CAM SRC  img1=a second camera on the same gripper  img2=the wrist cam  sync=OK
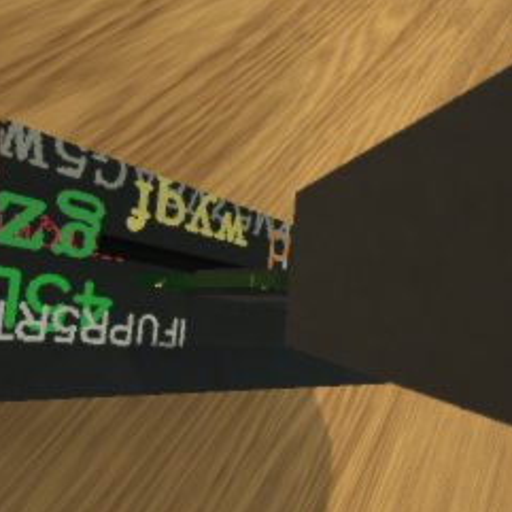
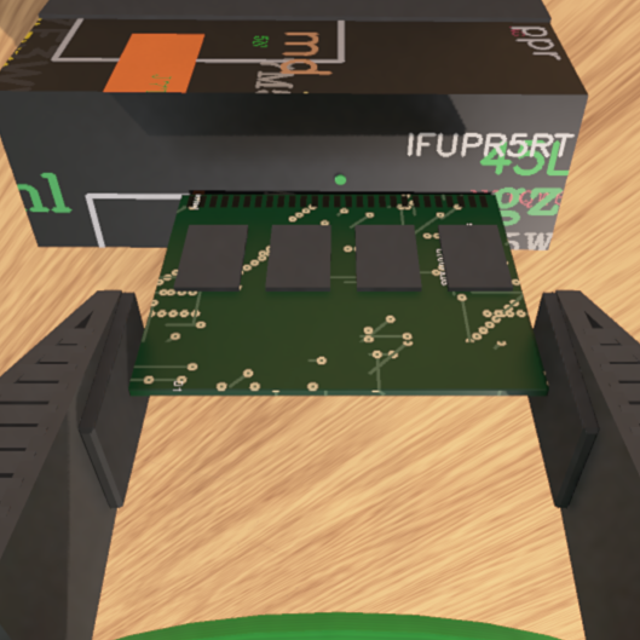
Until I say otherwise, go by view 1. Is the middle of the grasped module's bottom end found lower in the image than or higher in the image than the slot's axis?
Lower
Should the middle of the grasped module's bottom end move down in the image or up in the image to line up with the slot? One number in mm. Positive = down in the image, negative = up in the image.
-5.3
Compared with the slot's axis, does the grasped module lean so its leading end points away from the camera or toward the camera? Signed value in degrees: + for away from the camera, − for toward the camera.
0
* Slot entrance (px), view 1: (242, 274)
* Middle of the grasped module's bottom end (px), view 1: (269, 301)
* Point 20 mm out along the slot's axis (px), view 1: (328, 273)
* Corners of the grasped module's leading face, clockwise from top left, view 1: (139, 276), (349, 310), (349, 317), (138, 287)
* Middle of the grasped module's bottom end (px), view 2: (338, 197)
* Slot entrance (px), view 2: (340, 197)
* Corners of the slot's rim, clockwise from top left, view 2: (188, 190), (492, 191), (489, 205), (190, 203)
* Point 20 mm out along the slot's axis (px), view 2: (340, 268)
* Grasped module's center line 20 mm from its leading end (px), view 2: (338, 273)
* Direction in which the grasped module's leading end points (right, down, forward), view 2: [0.00, -0.64, 0.77]
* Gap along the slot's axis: 6.8 mm
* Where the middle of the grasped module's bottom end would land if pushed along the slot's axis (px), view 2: (338, 175)
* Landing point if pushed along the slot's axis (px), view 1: (241, 301)
